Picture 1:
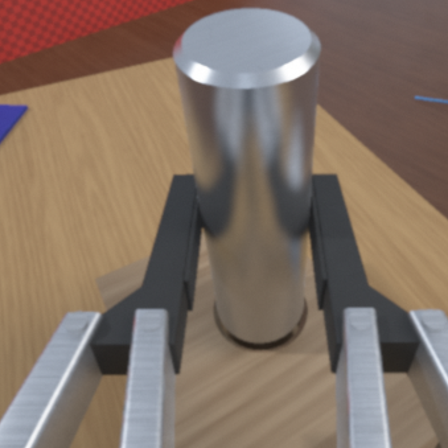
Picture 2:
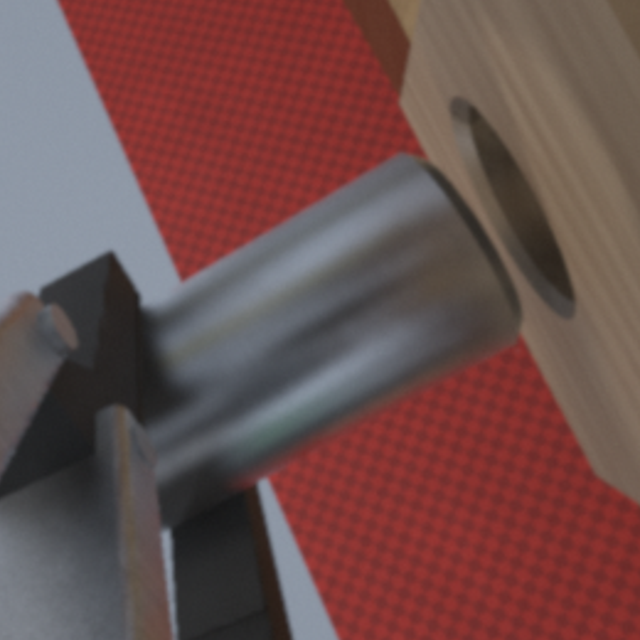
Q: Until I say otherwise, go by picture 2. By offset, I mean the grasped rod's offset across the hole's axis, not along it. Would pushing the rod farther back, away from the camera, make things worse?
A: No
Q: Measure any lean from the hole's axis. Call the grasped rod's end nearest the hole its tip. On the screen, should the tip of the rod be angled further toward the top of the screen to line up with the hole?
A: No
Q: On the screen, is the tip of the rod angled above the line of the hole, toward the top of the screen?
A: Yes
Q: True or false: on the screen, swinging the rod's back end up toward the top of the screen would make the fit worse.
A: False
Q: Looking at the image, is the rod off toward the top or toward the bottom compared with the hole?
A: It's off toward the bottom of the image.
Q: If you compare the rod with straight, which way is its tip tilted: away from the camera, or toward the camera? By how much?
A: Away from the camera, 3 degrees
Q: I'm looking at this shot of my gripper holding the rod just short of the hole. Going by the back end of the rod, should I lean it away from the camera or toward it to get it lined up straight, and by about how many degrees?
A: Away from the camera, 3°
